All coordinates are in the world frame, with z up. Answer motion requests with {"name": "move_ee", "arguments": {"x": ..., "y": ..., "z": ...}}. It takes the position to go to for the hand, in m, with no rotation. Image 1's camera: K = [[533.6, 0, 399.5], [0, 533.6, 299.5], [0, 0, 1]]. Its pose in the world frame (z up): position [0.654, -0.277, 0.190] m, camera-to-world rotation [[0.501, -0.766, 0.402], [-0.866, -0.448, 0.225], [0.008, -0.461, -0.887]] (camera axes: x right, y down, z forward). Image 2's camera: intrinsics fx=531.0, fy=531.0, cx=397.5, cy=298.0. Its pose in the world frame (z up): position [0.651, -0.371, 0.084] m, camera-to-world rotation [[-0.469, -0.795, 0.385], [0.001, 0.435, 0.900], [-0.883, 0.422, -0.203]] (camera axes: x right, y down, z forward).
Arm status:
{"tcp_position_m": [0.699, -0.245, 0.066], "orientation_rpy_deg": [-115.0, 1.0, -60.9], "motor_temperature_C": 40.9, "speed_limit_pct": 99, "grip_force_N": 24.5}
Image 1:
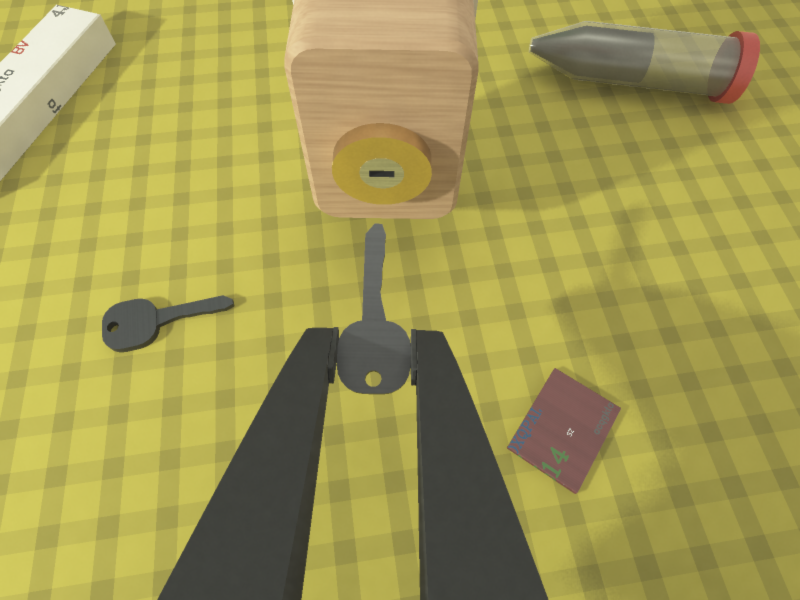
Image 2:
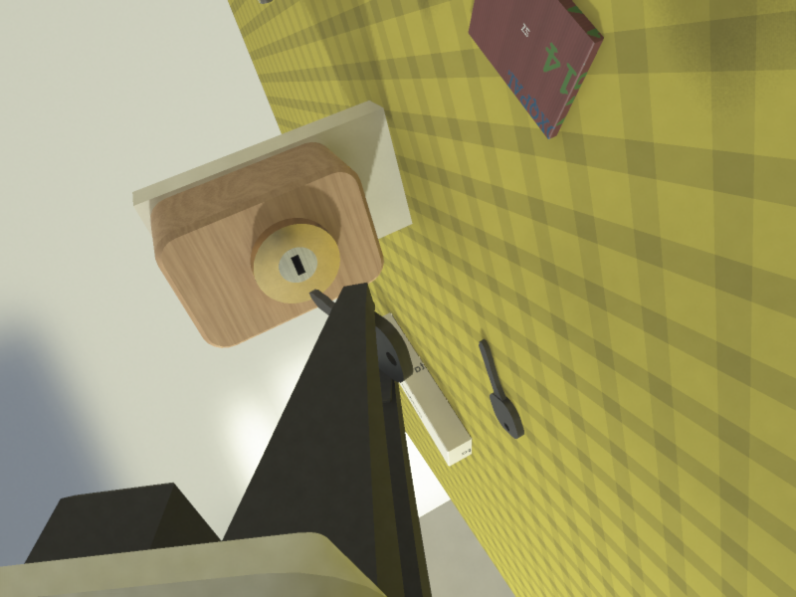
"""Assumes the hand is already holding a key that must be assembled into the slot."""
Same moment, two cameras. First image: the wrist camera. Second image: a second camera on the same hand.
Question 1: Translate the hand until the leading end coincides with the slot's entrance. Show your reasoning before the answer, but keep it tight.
Now at [0.699, -0.245, 0.066]
Move by [0.016, 0.009, -0.001]
x: 0.699 + 0.016 = 0.715
y: -0.245 + 0.009 = -0.236
z: 0.066 - 0.001 = 0.065
So: {"name": "move_ee", "arguments": {"x": 0.715, "y": -0.236, "z": 0.065}}
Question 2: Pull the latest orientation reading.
[-115.0, 1.0, -60.9]
